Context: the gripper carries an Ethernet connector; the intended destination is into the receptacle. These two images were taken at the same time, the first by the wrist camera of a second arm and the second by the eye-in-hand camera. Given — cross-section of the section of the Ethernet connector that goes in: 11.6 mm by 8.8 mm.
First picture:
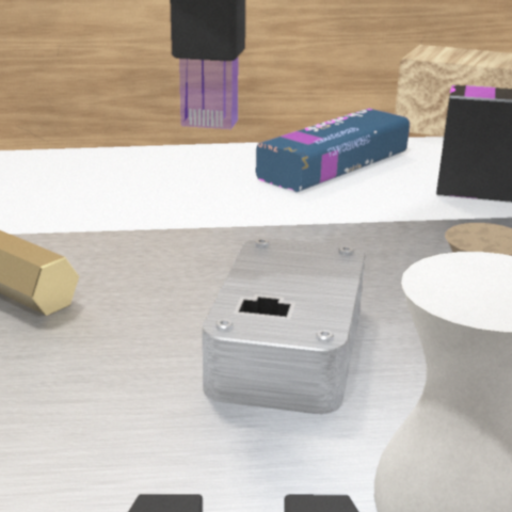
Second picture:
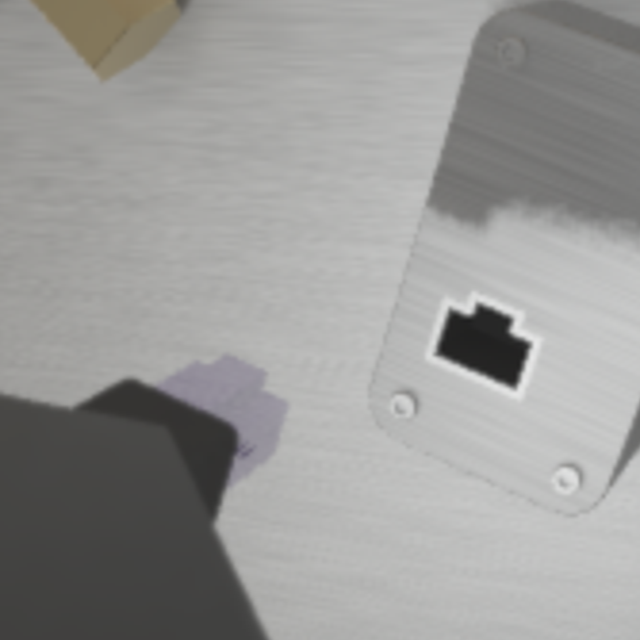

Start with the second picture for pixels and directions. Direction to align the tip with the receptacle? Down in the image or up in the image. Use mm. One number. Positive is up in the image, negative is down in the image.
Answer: -4
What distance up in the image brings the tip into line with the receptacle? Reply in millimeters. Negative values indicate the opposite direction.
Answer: -4
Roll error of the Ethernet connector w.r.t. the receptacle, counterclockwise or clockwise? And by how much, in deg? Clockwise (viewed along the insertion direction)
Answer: 0°
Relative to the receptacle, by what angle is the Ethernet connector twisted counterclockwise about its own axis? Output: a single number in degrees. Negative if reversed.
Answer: 0
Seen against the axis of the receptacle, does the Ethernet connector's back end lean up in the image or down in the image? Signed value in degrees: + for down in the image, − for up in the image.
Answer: 0
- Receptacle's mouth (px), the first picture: (264, 308)
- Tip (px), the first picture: (209, 123)
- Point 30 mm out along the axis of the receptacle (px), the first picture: (268, 192)
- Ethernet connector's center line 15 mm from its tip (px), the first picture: (208, 54)
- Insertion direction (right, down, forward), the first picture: [0.00, 0.84, 0.54]
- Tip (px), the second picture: (236, 406)
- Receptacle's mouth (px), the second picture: (483, 348)
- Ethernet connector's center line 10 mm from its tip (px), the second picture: (193, 435)
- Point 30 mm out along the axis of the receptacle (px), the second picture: (400, 418)
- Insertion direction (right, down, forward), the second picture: [0.50, -0.28, 0.82]
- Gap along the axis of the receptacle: 45 mm
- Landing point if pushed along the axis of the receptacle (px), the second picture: (388, 306)
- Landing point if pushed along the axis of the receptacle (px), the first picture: (210, 301)
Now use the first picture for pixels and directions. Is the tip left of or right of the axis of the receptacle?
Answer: Left
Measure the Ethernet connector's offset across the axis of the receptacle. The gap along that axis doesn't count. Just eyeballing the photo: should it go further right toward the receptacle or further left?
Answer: It should go further right.
